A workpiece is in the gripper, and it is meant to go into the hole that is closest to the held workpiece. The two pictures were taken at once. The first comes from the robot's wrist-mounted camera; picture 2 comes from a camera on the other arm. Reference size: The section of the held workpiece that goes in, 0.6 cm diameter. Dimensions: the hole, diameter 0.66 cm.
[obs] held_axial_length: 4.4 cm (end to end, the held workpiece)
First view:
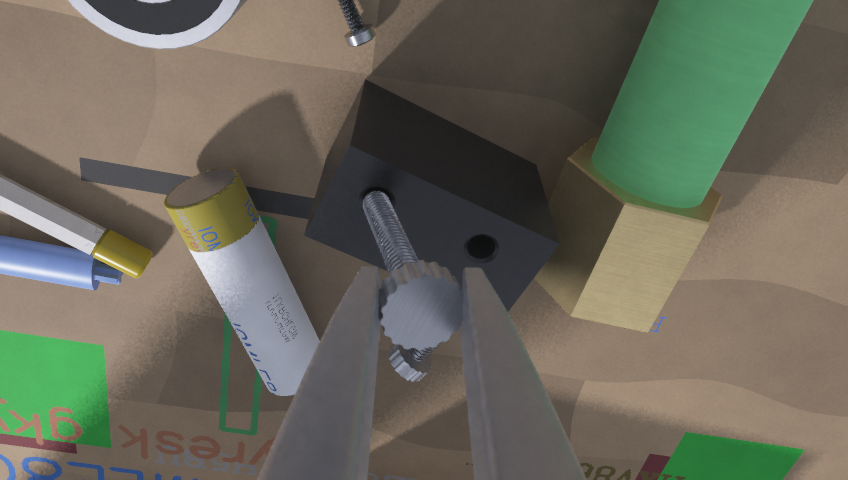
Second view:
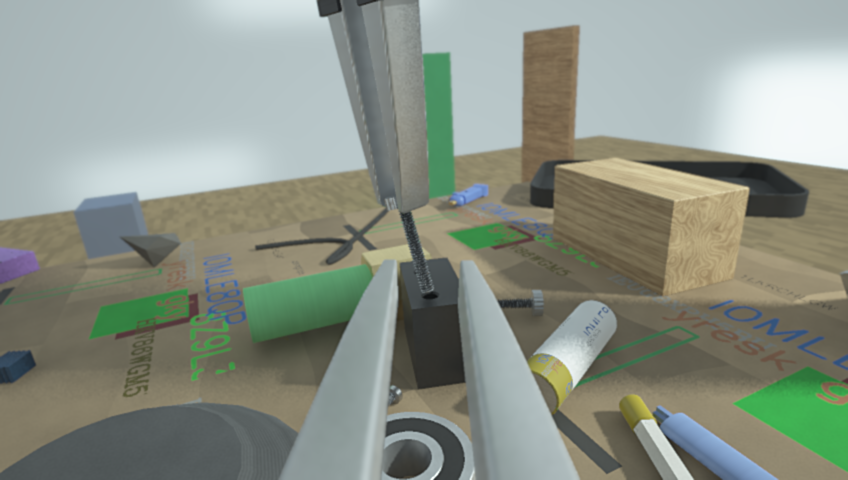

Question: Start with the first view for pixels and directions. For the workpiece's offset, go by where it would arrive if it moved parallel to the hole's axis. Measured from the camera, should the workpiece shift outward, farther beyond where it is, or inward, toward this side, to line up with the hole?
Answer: Outward

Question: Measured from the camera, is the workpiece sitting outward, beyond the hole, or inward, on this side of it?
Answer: Inward

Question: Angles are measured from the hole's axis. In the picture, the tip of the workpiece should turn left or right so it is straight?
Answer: right

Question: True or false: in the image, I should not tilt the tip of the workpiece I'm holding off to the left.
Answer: True

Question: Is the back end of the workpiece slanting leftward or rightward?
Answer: It slants rightward.

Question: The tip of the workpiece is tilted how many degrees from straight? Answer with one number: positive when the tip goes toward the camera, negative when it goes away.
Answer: -7°
